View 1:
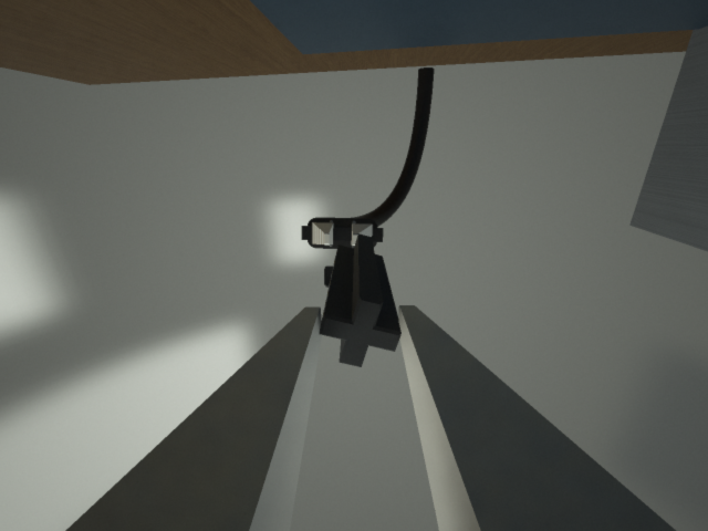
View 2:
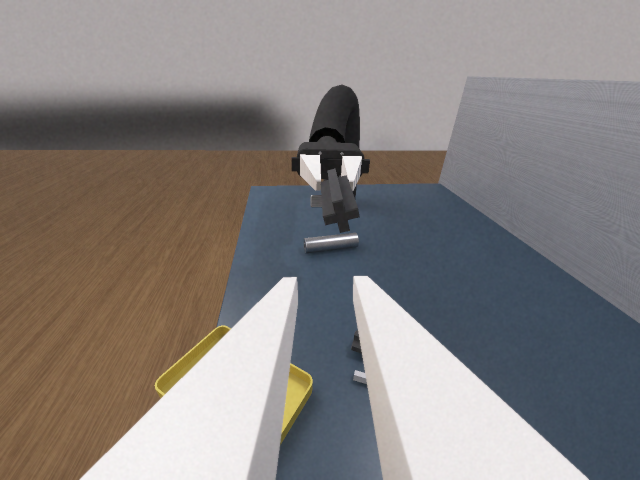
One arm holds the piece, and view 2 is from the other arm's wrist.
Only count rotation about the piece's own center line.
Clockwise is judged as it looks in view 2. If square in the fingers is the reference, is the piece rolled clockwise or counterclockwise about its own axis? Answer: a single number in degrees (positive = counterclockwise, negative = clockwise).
16.3

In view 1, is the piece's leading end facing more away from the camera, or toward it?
Away

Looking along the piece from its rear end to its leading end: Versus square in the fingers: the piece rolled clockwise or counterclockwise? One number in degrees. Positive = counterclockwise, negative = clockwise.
-16.3

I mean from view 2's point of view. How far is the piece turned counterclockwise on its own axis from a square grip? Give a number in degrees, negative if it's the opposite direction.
16.3
